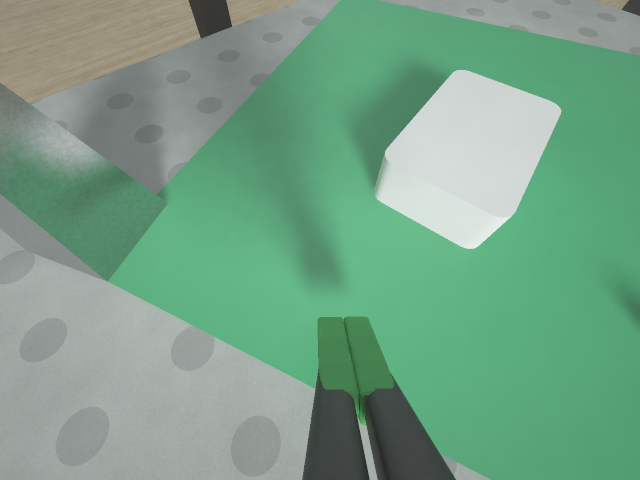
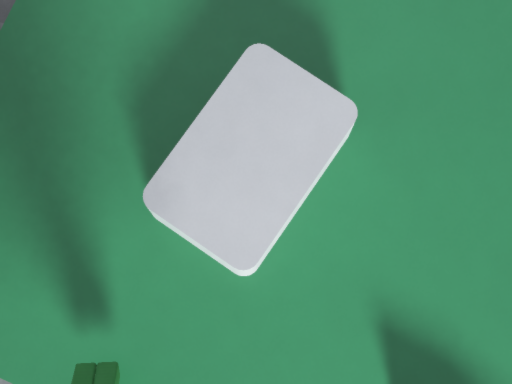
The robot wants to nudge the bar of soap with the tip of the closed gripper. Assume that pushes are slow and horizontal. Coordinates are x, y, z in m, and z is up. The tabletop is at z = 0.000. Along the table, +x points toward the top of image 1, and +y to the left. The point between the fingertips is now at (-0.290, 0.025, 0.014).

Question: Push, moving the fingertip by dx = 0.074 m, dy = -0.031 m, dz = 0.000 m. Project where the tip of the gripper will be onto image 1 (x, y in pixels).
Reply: (399, 172)

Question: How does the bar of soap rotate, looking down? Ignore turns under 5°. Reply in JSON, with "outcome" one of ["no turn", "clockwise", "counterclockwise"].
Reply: {"outcome": "clockwise"}
